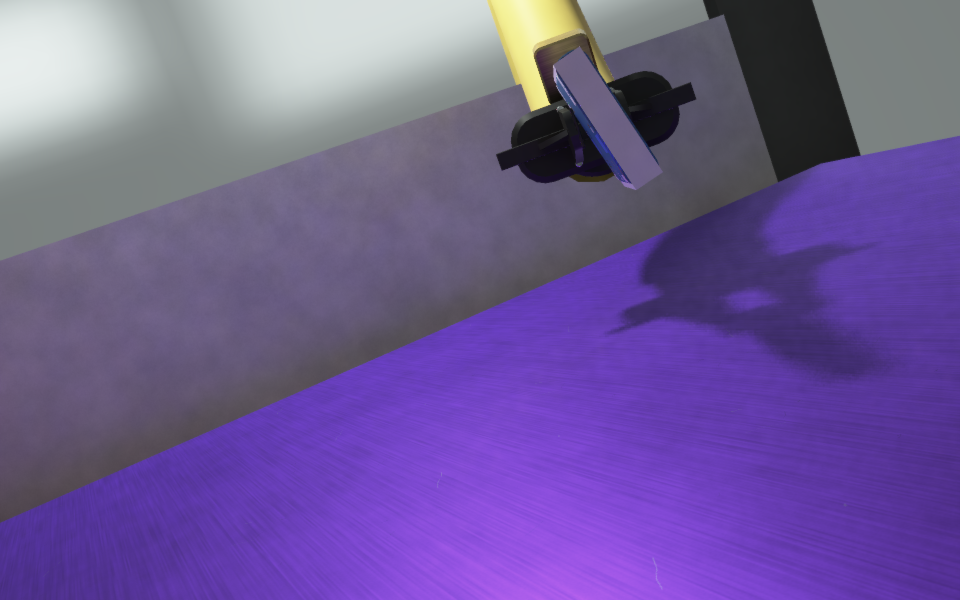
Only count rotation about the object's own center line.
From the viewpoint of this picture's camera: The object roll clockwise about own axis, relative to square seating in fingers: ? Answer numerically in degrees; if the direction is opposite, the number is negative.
-14
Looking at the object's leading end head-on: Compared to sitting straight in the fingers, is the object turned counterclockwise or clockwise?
Counterclockwise
